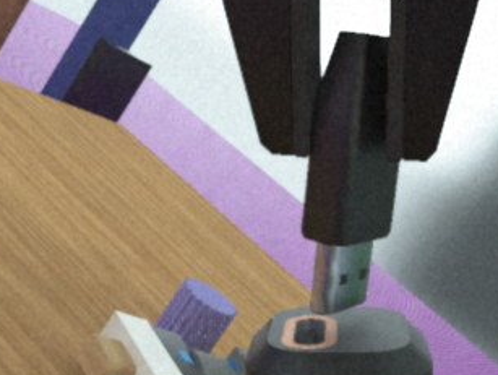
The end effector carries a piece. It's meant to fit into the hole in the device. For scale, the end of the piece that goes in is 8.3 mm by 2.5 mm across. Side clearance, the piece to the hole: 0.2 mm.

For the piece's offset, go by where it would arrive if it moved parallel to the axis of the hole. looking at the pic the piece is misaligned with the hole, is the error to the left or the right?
to the right
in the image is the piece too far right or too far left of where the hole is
too far right
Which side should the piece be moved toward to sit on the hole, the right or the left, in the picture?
left
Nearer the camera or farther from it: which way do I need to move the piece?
Nearer the camera.
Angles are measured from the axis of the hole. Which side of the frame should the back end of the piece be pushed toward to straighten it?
Left
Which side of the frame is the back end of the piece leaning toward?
Right
